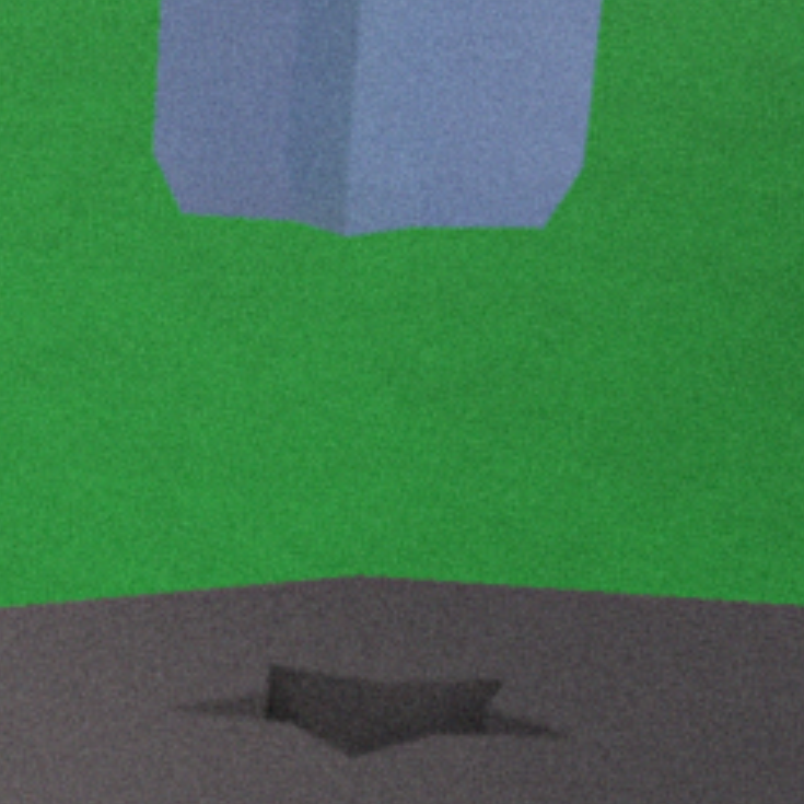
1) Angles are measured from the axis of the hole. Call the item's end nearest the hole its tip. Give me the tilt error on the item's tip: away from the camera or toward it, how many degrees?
Away from the camera, 3°

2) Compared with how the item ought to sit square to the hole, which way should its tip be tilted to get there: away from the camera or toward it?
Toward it

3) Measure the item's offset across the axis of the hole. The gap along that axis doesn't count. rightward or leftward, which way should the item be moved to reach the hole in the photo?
rightward

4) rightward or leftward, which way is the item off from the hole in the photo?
leftward
